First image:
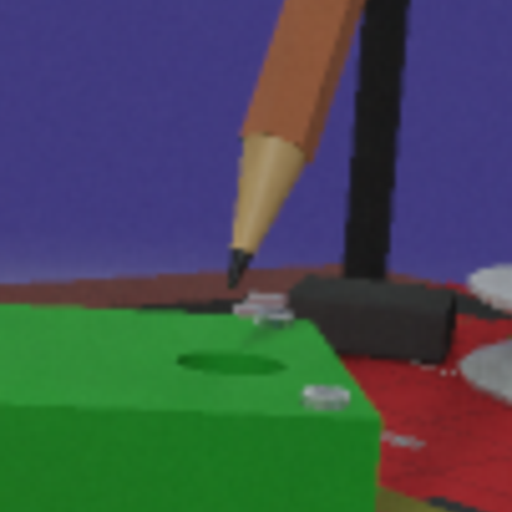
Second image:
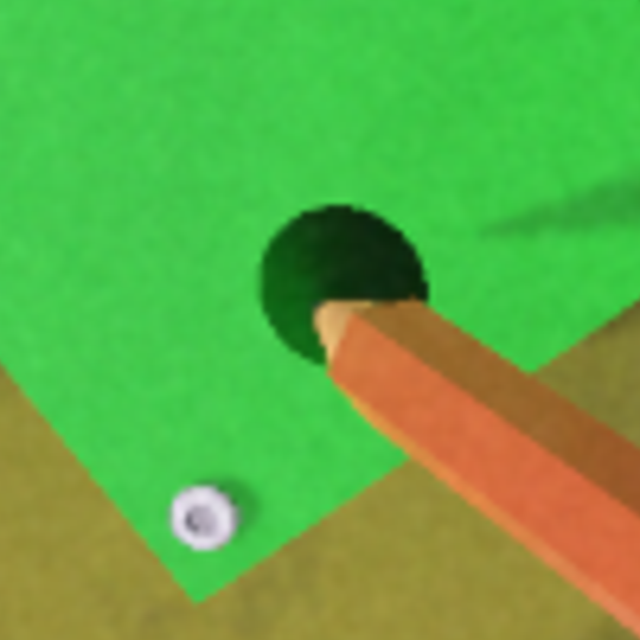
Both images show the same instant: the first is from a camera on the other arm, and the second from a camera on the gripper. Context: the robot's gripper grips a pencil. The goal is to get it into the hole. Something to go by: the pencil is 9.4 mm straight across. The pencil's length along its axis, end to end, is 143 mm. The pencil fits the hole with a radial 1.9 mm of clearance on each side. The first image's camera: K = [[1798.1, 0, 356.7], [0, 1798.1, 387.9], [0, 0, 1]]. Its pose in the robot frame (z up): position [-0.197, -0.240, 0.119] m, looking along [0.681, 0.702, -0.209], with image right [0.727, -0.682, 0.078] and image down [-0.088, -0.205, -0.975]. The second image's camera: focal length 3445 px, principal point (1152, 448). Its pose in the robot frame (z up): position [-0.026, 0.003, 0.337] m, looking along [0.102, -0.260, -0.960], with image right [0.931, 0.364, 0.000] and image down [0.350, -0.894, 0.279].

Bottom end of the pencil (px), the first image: (230, 287)
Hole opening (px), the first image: (231, 363)
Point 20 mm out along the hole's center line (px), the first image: (242, 195)
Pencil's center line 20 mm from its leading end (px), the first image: (280, 137)
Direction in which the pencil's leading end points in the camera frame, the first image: [-0.28, 0.93, -0.26]
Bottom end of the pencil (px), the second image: (317, 305)
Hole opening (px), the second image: (343, 288)
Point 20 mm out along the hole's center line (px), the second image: (280, 353)
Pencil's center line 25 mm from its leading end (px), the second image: (422, 382)
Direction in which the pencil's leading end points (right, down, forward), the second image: [-0.49, -0.25, 0.84]
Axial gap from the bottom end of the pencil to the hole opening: 9 mm
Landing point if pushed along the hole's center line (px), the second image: (344, 278)
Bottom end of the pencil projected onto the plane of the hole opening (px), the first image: (226, 362)
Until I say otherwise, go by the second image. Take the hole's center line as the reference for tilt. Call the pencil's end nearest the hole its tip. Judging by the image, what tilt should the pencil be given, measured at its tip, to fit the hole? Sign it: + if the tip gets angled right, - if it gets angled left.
29°
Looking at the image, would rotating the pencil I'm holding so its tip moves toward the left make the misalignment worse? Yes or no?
Yes
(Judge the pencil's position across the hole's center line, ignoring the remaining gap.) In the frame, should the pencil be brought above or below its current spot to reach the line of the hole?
Below
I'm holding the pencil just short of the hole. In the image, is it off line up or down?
up
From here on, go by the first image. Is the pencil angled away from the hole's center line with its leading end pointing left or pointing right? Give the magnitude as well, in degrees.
Left, 14°
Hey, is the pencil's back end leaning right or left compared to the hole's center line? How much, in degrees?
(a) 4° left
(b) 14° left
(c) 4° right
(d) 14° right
d
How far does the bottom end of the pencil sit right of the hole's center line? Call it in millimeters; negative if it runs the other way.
-1
